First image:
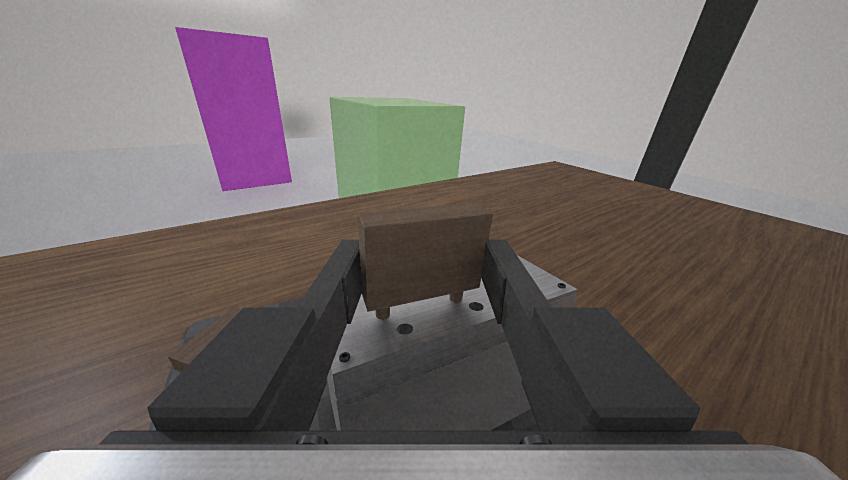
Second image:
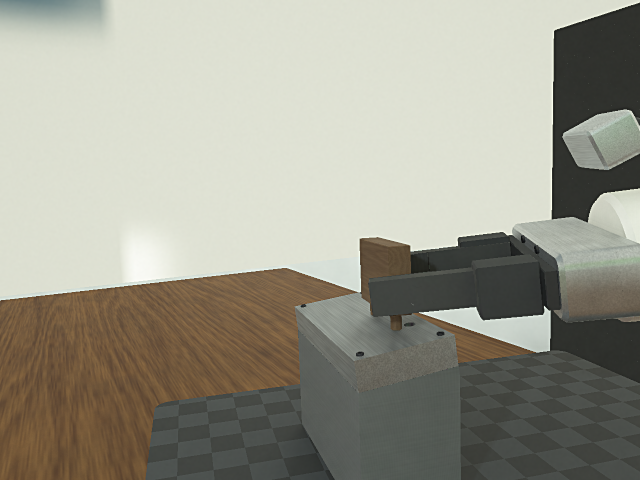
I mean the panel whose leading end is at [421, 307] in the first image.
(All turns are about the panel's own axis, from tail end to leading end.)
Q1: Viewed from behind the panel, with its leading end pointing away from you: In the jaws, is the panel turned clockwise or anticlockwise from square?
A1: Anticlockwise
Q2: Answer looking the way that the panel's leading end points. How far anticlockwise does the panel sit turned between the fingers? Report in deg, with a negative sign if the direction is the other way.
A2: 22
